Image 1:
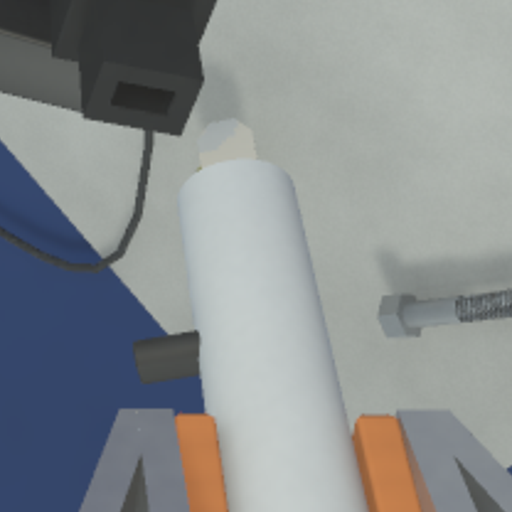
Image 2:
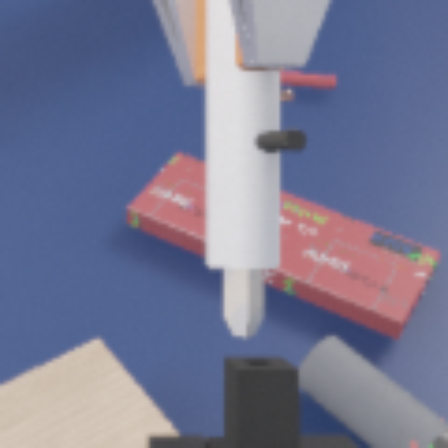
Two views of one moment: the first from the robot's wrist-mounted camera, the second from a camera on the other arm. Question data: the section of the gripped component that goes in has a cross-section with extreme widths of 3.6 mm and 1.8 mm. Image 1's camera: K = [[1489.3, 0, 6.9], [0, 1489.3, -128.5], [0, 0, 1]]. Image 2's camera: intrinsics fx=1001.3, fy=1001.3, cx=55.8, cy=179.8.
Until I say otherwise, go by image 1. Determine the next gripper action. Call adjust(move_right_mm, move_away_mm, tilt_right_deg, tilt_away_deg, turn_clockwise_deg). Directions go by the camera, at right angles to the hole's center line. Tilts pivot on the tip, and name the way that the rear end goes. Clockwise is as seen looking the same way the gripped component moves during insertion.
adjust(-5.0, -1.7, 0, 0, 28)
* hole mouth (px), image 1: [143, 99]
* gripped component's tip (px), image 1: [222, 125]
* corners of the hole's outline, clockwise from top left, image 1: [119, 82], [175, 93], [166, 116], [110, 106]
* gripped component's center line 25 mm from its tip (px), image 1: [282, 454]
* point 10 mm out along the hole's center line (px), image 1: [156, 209]
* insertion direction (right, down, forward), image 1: [0.00, -0.55, 0.84]
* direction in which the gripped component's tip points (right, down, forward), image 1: [0.00, -0.55, 0.84]
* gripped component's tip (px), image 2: [243, 335]
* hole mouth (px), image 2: [260, 362]
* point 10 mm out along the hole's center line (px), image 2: [259, 247]
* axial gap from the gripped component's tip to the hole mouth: 1.6 mm
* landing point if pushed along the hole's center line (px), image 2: [243, 353]
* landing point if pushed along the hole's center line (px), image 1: [219, 108]
